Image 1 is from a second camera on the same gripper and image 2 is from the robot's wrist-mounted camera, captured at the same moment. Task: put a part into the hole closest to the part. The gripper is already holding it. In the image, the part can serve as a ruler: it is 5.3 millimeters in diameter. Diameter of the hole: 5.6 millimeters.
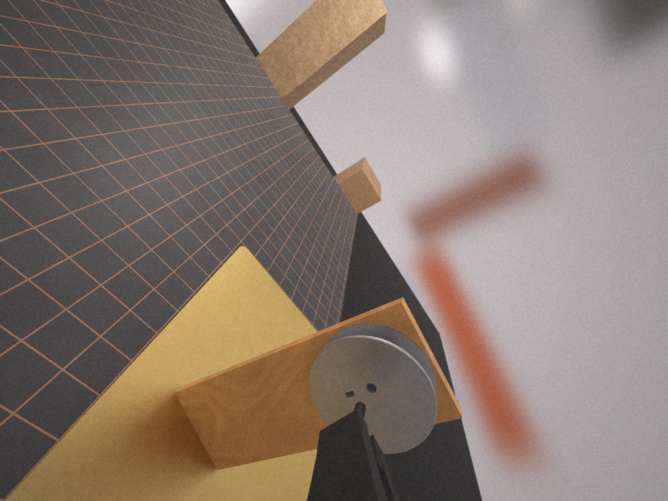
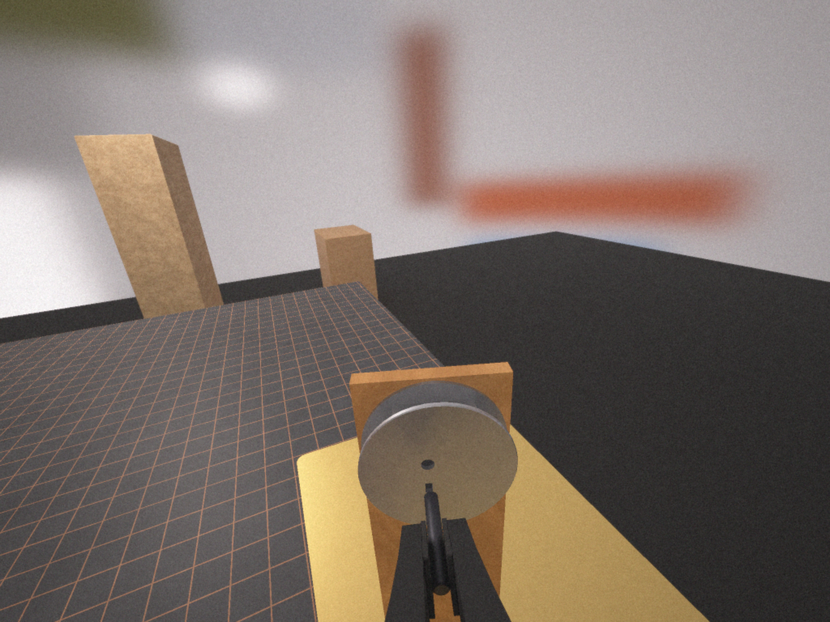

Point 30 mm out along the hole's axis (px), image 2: [435, 536]
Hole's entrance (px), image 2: [427, 464]
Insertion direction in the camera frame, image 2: [-0.05, -0.38, 0.92]
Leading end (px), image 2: [430, 496]
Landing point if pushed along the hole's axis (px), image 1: [366, 389]
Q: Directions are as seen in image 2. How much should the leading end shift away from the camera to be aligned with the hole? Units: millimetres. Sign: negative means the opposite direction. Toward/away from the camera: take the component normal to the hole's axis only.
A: -3.0
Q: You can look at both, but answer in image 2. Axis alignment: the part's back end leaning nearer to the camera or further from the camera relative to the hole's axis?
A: Nearer
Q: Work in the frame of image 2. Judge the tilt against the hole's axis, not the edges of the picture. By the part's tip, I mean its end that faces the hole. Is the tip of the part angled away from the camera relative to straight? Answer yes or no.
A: yes
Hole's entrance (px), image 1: [371, 388]
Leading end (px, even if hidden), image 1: [360, 406]
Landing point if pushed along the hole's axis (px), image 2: [428, 470]
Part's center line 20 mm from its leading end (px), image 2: [436, 546]
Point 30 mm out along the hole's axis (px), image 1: [356, 435]
